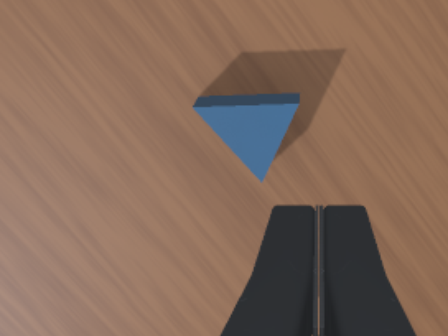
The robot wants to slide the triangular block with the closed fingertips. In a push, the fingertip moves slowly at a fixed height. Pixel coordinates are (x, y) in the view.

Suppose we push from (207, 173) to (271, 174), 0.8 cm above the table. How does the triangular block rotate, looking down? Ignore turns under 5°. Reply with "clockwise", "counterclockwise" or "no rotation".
counterclockwise
